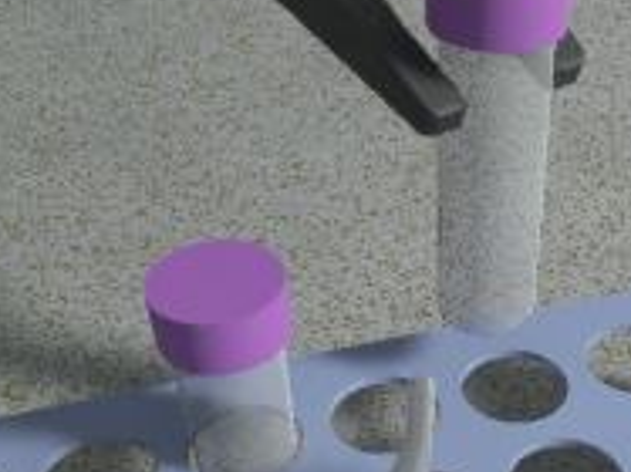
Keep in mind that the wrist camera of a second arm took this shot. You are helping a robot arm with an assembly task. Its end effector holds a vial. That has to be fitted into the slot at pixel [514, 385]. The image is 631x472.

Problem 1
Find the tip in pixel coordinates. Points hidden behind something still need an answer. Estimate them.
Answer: (485, 308)
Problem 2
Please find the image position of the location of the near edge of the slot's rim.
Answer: (513, 423)
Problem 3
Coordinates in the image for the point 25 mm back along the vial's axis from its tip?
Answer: (490, 193)
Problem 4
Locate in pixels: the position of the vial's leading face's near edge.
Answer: (483, 336)
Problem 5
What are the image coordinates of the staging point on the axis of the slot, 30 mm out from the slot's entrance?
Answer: (523, 256)
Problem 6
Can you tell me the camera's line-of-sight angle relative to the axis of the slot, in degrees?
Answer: 47
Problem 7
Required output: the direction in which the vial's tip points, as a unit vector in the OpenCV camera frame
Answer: [-0.02, 0.74, 0.68]
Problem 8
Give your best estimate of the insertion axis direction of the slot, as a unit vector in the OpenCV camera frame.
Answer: [-0.02, 0.74, 0.68]
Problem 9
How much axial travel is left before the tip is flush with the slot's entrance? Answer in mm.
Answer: 12.8 mm
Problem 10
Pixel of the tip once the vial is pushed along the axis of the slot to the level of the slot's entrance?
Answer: (483, 359)
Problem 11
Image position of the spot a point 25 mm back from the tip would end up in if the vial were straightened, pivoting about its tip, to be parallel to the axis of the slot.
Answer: (490, 193)
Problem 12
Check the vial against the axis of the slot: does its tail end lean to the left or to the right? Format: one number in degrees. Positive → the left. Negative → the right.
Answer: 0
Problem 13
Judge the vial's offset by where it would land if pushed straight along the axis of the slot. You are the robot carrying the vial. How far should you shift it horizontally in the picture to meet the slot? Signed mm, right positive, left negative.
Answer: +6.2 mm
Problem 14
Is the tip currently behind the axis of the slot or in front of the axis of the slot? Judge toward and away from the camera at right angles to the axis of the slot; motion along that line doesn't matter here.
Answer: behind
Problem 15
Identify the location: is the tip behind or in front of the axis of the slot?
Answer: behind
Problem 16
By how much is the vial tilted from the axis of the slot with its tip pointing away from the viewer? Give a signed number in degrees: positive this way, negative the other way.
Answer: 0
